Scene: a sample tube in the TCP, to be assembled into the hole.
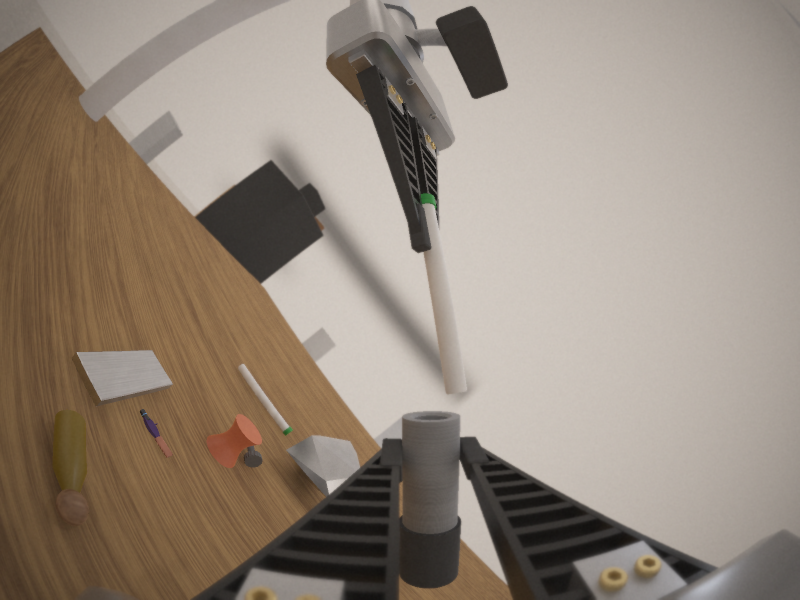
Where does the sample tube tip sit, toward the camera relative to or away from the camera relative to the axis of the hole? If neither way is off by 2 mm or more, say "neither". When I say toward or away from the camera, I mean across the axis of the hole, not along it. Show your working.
Tip at (456, 392), hole at (431, 416)
Gap along the axis ≈ 5.2 mm
Pushed straight in, it lands at (456, 404)
Its miss has a component of 10.8 px away from the camera
Scale that way ≈ 0.44 px/mm
Offset = 10.8 / 0.44 = 24.5 mm
Answer: away
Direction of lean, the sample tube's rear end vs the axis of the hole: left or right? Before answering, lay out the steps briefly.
Tip at (456, 392)
50 mm back along its center line: (438, 281)
If it were straight, that would be at (454, 276)
The difference has a component of 16.1 px left
At about 2.26 px/mm, that's 16.1 / 2.26 = 7.1 mm
Its rear end leans asin(7.1 / 50) = 8° that way, so its tip points right
Answer: left
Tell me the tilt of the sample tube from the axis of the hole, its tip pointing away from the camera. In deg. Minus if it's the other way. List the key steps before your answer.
If it were straight, the sample tube would be seen about 83° from end-on
It's seen about 89° from end-on
Its rear end leans 89 - 83 = 6° away from the camera, so its tip points toward the camera
Answer: -6
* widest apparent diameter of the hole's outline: 35 px
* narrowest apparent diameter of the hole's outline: 7 px
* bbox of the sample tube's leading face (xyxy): [446, 391, 466, 394]
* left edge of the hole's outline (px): (413, 415)
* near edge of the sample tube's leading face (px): (456, 393)
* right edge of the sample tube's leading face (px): (466, 391)
